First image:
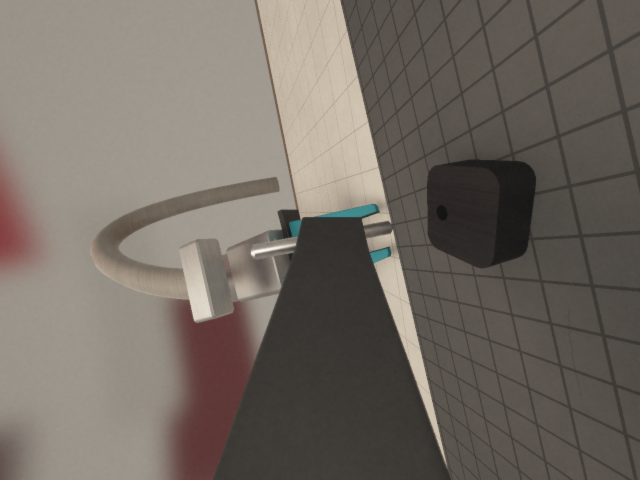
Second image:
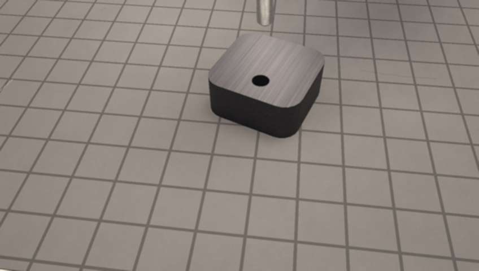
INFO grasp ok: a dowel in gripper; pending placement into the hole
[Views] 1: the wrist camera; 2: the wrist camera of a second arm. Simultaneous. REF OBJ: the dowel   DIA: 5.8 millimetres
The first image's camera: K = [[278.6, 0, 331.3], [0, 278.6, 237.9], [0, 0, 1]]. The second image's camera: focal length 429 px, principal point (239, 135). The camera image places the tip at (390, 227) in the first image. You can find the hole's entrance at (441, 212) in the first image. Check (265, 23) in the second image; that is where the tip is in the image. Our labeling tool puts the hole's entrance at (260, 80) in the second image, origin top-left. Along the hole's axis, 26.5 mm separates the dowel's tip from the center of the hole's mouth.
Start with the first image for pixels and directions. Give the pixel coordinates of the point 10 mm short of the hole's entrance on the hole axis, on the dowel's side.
(423, 217)

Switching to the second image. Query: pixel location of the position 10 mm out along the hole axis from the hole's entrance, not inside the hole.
(261, 60)

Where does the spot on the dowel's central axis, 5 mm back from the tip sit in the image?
(265, 10)

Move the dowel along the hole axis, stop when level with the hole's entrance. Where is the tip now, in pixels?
(262, 81)

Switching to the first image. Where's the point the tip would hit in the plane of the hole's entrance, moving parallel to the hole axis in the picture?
(441, 215)

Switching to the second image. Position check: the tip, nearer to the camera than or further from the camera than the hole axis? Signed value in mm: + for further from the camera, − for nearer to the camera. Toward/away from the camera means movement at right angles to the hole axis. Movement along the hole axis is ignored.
-0.4

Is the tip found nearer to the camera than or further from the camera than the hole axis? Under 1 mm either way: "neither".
neither

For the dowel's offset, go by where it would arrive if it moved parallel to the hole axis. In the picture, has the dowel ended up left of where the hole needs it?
No

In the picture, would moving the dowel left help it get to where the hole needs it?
Yes
